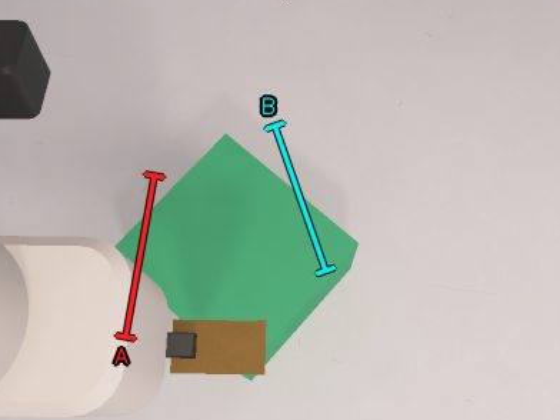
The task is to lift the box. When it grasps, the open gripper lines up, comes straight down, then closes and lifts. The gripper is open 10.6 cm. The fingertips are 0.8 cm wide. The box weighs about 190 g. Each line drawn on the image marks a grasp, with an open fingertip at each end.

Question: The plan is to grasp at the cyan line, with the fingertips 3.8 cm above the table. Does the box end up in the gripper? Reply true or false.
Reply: false
